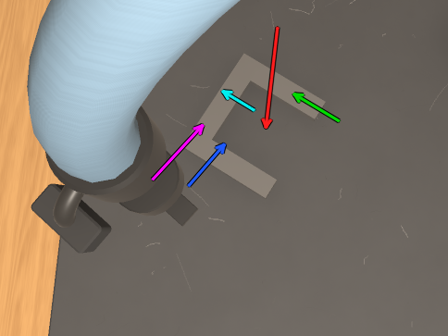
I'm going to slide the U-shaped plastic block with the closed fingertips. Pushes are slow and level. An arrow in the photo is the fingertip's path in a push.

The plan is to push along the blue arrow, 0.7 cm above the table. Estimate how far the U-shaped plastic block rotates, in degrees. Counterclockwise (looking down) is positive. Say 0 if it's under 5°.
0
